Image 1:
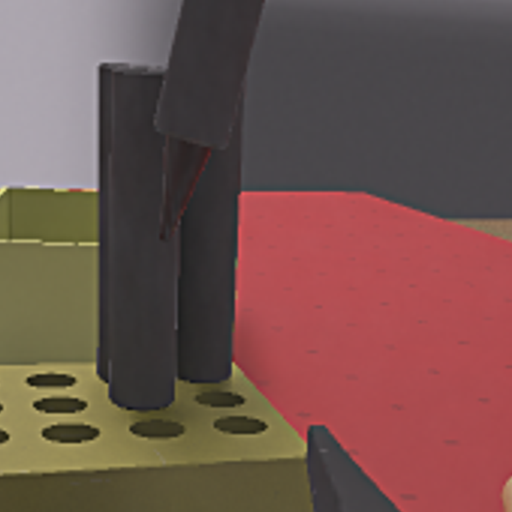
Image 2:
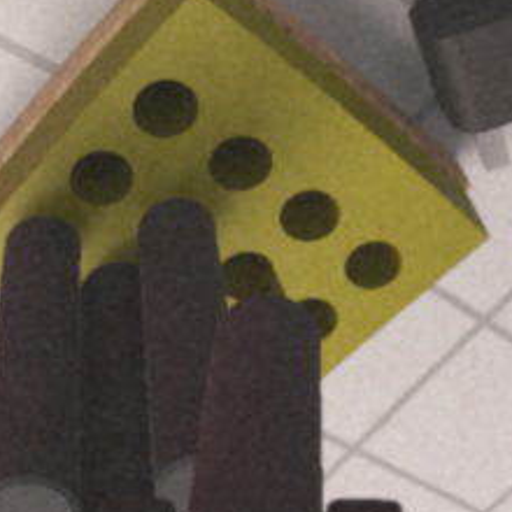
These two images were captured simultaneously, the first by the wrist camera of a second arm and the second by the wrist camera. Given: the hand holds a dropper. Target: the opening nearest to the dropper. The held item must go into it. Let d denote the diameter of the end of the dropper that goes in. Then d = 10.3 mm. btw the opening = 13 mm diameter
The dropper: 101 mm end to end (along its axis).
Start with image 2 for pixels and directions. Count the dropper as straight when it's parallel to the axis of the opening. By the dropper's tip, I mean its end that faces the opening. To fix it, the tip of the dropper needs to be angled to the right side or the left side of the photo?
It needs to be angled to the left side.
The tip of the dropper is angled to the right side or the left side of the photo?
It is angled to the right side.
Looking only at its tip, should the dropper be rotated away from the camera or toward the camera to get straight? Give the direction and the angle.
Toward the camera, 10°
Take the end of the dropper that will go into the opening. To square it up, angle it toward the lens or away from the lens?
Toward the lens
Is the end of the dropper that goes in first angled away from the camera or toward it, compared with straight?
away
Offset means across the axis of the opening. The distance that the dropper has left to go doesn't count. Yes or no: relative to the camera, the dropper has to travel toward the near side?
No
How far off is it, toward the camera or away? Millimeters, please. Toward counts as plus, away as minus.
+1 mm
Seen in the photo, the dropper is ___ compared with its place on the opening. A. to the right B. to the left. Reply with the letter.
A
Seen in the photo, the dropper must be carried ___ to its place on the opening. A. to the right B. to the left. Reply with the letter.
B
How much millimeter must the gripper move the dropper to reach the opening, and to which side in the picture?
1 mm to the left
